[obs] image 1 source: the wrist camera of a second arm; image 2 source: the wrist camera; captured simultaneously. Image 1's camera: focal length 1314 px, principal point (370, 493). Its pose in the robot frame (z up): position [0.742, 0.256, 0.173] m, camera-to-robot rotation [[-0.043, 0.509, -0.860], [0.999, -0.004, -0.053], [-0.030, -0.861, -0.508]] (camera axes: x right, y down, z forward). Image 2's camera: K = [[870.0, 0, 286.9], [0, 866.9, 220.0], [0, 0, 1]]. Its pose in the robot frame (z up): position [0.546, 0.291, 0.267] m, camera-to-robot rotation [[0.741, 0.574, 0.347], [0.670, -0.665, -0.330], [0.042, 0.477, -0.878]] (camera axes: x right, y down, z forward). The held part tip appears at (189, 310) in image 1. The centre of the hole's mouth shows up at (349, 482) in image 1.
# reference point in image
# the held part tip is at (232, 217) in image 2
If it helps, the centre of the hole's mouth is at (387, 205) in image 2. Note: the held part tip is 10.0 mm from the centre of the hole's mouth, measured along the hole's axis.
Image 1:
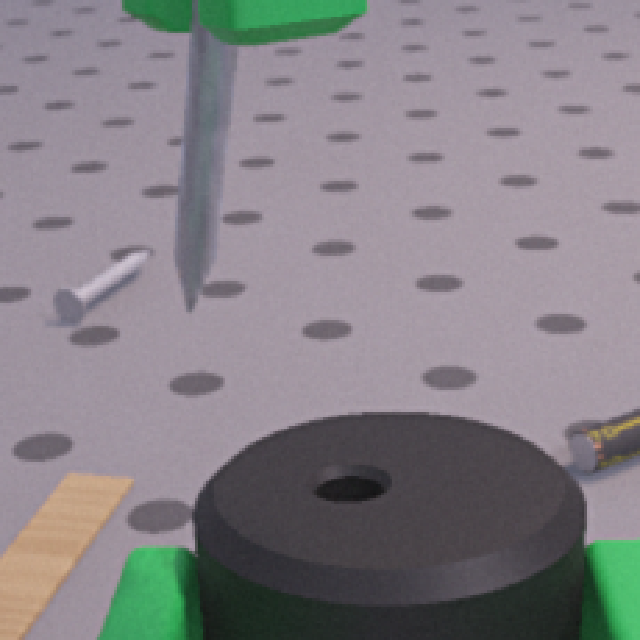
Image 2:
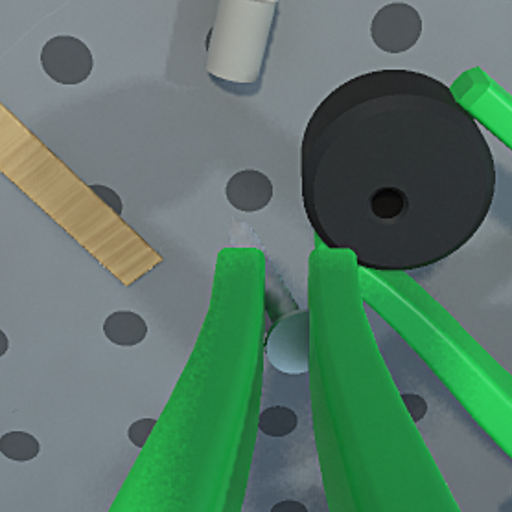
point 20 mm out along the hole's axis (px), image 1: (343, 298)
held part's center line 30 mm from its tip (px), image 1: (212, 65)
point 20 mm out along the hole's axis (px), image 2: (398, 249)
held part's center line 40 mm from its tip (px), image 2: (287, 319)
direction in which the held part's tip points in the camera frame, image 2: [-0.28, -0.41, 0.87]
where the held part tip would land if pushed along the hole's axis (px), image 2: (235, 197)
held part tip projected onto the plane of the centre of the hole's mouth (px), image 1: (196, 389)
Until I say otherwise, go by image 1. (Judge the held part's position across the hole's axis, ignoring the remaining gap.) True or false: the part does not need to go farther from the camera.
True
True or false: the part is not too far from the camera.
False
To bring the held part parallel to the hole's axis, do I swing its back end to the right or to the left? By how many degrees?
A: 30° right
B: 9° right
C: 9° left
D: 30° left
C
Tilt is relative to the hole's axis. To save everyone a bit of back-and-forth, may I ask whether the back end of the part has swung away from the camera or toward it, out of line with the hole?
Toward
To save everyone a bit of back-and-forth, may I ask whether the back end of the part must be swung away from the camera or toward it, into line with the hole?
Away
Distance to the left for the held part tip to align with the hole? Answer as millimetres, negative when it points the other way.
-16.4
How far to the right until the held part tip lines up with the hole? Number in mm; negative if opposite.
+16.4
